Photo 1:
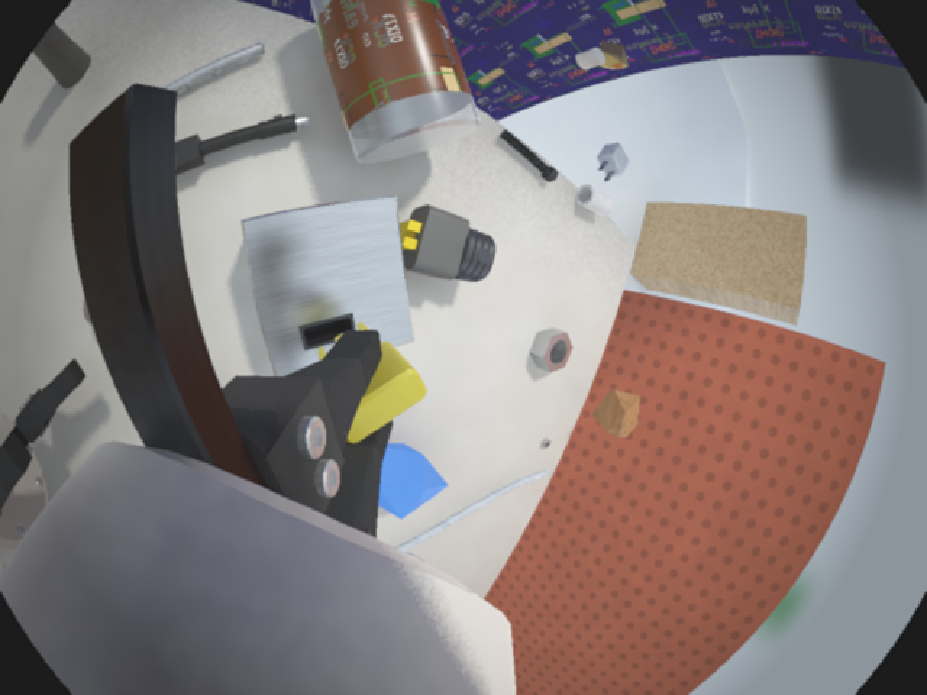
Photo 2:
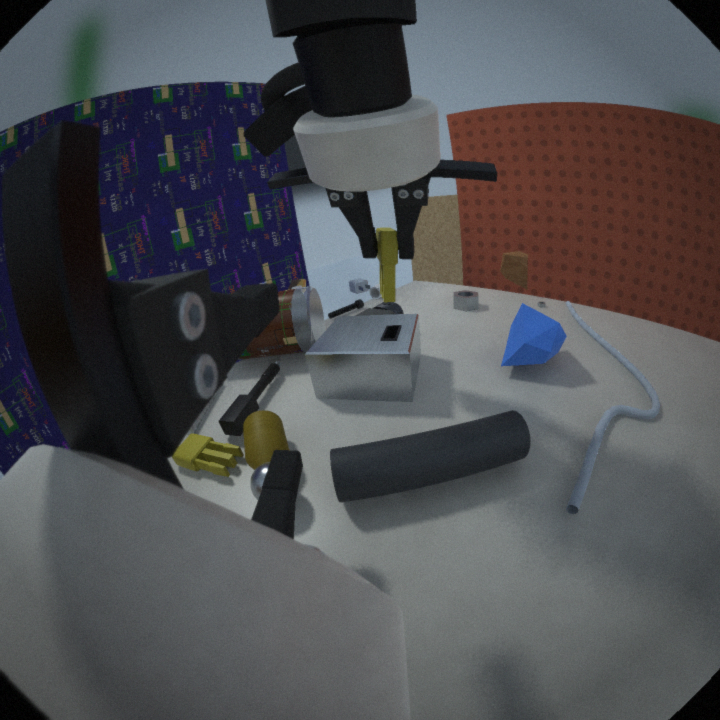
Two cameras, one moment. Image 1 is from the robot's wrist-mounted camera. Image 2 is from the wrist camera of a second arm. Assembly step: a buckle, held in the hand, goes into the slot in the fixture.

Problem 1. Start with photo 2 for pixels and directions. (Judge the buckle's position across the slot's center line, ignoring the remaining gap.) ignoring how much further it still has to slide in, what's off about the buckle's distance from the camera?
it's too far

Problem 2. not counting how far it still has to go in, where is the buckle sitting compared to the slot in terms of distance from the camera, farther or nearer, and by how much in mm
farther, 2.4 mm

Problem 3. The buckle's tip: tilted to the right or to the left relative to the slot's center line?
Left

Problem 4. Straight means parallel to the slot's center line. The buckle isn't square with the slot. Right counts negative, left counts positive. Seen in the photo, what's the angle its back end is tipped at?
-5.5°

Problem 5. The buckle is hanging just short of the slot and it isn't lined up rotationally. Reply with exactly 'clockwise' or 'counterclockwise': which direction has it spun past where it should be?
counterclockwise

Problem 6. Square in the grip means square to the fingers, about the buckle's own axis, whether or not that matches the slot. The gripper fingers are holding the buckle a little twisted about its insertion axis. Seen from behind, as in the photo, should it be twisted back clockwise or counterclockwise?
Clockwise

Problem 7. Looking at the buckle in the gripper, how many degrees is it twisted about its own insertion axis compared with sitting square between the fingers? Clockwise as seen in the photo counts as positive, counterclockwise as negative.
-20.1°

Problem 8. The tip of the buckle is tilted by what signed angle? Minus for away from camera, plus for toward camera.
-2.5°

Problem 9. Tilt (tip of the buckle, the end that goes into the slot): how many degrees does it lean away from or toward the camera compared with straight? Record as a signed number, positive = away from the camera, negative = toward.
2.5°

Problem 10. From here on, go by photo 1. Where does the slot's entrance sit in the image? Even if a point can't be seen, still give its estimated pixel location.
(328, 331)

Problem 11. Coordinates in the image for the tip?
(344, 343)

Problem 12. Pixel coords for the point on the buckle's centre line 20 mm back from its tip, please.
(356, 364)

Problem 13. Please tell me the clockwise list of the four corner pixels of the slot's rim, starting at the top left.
(302, 329), (350, 316), (353, 334), (307, 347)

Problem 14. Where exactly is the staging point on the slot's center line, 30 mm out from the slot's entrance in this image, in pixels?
(340, 349)

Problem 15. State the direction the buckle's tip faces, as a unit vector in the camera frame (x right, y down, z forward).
[-0.51, -0.36, 0.78]

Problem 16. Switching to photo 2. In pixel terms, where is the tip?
(387, 297)

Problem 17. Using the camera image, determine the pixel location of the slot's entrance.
(391, 331)

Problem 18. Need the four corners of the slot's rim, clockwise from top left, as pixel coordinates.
(388, 326), (399, 325), (394, 338), (382, 338)

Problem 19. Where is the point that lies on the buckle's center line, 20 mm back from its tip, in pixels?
(387, 270)

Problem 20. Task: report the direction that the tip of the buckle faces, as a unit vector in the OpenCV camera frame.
[0.05, 0.86, 0.51]

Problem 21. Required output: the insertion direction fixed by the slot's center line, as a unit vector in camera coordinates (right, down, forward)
[0.14, 0.88, 0.46]

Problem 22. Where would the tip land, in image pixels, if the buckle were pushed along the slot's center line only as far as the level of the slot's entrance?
(391, 330)

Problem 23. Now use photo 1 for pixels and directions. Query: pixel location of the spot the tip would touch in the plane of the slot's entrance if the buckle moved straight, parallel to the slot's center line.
(333, 329)
